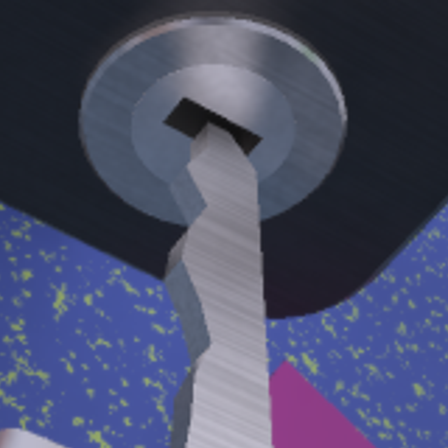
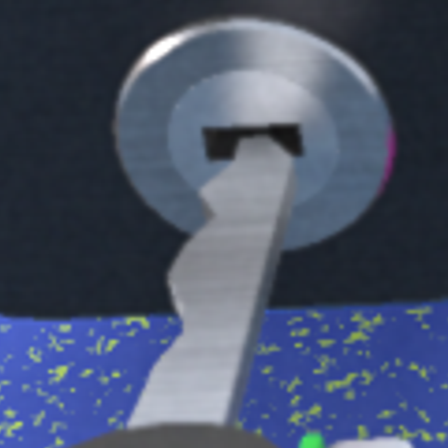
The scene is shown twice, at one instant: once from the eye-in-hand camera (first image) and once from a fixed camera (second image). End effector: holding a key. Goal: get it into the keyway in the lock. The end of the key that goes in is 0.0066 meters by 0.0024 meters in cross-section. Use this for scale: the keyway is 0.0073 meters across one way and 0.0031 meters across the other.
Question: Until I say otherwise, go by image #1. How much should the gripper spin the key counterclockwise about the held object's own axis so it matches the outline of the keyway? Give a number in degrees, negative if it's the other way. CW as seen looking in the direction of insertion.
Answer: -1.4
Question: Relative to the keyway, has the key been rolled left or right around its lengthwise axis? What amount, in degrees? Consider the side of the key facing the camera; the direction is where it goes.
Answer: 1.4° left
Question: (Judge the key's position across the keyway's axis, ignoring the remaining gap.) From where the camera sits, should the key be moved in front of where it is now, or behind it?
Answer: in front
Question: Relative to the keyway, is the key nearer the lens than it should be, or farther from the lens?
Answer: Farther
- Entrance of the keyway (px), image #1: (212, 130)
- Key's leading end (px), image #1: (210, 138)
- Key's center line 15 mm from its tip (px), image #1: (213, 279)
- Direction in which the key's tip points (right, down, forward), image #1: [-0.01, -0.46, 0.89]
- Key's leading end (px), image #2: (256, 150)
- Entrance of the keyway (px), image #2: (253, 142)
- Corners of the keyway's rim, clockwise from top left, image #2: (201, 127), (299, 122), (305, 156), (207, 161)
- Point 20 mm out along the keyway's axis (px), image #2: (204, 317)
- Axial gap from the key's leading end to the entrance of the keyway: 0.2 mm
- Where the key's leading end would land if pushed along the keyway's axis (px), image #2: (257, 149)
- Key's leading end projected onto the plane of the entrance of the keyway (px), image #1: (210, 136)
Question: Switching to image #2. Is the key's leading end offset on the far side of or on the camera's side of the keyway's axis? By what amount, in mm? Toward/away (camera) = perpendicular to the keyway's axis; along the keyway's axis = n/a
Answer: 0.6 mm to the far side
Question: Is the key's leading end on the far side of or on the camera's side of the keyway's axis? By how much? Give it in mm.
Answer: 0.6 mm to the far side
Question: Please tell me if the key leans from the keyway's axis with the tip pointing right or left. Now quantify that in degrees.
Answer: 0.2° right
